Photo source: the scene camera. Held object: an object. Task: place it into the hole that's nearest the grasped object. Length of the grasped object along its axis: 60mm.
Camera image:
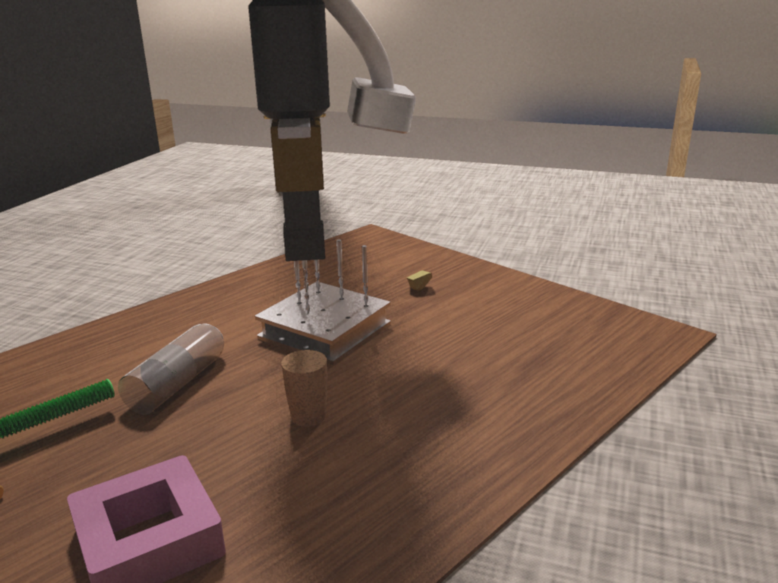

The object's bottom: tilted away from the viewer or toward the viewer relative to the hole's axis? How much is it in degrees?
toward, 1°
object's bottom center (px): (307, 313)
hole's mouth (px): (303, 322)
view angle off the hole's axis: 63°
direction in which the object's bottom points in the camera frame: [0.01, 0.92, 0.40]
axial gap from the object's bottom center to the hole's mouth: 6.1 mm
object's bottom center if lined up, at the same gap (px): (302, 314)
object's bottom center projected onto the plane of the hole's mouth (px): (308, 321)
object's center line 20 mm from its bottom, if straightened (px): (305, 286)
